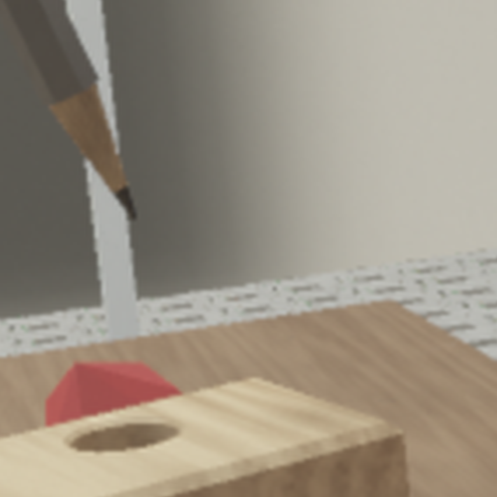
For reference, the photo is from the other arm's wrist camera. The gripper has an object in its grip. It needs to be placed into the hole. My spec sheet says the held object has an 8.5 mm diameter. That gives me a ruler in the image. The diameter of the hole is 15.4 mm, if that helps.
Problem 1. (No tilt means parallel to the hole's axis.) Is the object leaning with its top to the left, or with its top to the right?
Top to the left

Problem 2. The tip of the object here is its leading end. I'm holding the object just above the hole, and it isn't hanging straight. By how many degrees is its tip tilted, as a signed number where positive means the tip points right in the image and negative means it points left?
19°

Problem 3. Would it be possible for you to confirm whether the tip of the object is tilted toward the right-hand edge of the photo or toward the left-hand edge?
It is tilted toward the right-hand edge.

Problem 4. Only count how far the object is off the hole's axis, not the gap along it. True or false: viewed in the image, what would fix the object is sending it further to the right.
False

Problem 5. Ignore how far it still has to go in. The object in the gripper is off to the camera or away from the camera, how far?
Away from the camera, 6.0 mm.

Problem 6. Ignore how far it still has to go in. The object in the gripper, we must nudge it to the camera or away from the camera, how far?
To the camera, 6.0 mm.
